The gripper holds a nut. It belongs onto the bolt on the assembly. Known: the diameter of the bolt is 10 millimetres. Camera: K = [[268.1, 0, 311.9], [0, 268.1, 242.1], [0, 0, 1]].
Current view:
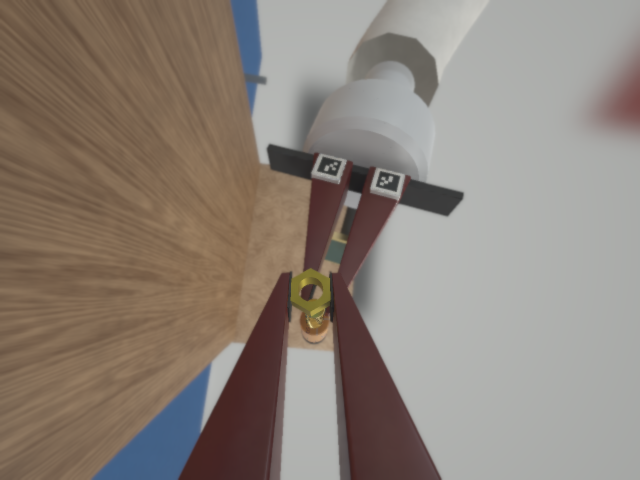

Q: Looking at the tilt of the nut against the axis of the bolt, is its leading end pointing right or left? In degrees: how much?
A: 1° right

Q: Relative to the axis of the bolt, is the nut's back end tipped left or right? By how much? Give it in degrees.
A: 1° left

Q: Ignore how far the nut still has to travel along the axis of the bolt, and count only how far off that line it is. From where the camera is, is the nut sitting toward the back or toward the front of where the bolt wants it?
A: back

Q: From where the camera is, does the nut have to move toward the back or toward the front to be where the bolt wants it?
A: front

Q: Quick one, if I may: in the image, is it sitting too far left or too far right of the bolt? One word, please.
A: left

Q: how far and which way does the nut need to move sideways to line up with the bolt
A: 1.8 mm right

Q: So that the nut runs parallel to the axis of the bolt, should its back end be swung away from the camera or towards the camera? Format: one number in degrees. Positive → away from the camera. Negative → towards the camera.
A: 0

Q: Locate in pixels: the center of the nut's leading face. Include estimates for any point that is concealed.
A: (311, 295)

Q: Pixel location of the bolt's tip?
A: (314, 308)

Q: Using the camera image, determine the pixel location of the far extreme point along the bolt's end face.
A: (314, 298)

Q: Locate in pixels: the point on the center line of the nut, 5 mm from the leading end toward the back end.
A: (310, 291)

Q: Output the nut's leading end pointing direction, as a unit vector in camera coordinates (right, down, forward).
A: [0.02, 0.48, 0.88]

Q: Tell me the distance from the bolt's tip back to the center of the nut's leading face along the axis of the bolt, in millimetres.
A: 14.3

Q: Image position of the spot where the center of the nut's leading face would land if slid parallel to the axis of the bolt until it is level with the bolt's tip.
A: (311, 304)

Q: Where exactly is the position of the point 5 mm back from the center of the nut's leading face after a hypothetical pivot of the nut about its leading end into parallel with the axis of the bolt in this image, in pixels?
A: (310, 291)
